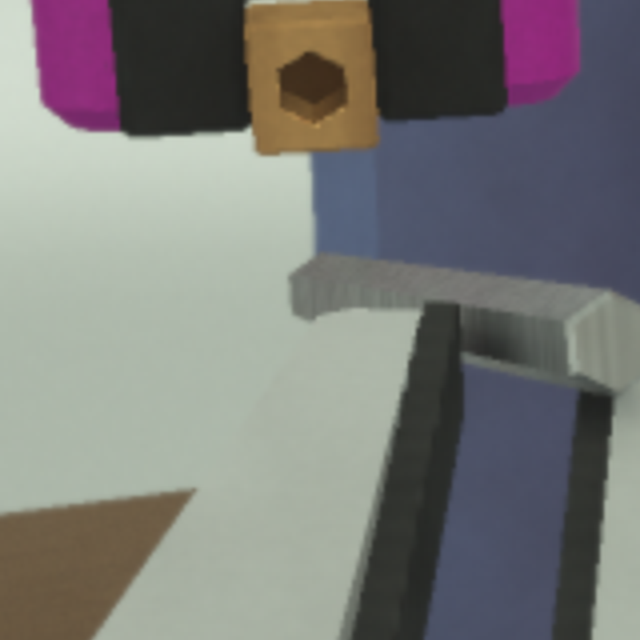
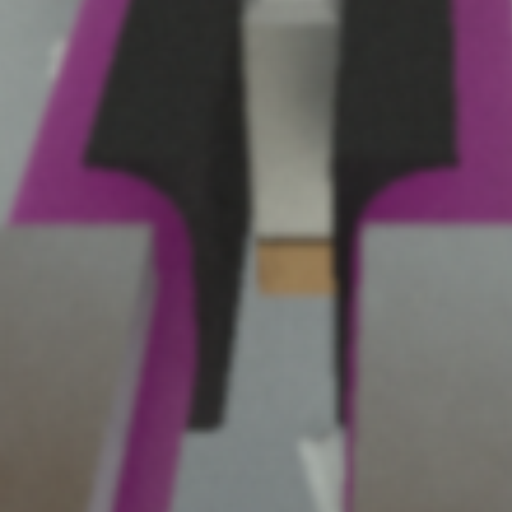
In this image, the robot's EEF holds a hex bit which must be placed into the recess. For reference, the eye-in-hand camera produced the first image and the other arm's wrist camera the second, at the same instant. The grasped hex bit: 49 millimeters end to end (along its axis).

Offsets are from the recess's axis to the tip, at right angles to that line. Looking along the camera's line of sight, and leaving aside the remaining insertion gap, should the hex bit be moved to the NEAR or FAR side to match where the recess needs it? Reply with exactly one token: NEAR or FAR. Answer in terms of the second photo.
NEAR

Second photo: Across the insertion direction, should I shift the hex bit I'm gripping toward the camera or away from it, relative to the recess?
I should shift it toward the camera.

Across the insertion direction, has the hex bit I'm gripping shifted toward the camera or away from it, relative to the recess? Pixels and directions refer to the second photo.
It has shifted away from the camera.

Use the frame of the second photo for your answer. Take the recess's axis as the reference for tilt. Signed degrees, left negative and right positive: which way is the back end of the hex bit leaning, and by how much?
+13°

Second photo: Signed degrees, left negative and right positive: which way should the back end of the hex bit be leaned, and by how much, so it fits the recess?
-13°

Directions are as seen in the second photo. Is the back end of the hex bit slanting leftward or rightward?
It slants rightward.

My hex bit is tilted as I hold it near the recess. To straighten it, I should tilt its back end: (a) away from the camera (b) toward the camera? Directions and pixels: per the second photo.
a
